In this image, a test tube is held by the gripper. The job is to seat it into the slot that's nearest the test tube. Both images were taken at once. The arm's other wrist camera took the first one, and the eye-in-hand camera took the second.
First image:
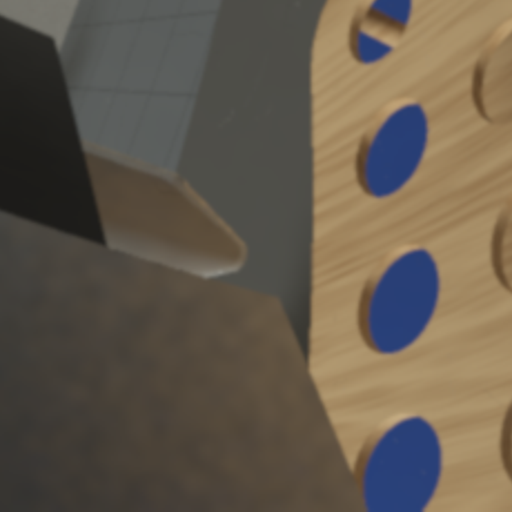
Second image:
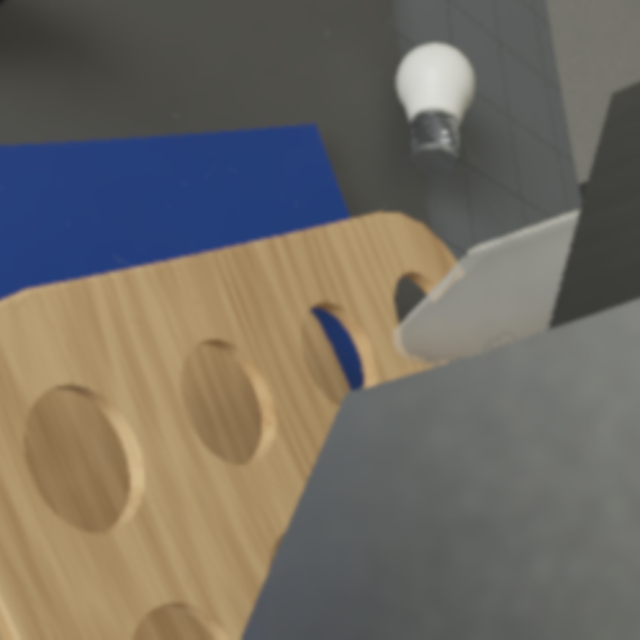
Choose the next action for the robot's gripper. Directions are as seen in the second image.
Swing the test tube's tail end 3 degrees away from the camera, pivoting on its leading end. Move the test tube 0.07 cm away from the camera. Then guide it straight in.
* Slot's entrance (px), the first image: (397, 299)
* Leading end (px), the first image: (237, 256)
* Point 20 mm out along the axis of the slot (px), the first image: (291, 267)
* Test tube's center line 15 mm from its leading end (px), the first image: (139, 226)
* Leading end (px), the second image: (404, 343)
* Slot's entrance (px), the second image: (229, 402)
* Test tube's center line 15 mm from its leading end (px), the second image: (516, 309)
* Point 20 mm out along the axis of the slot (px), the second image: (348, 364)
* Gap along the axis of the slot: 2.88 cm
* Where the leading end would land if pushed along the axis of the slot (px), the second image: (225, 401)
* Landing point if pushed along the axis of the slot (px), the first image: (395, 304)
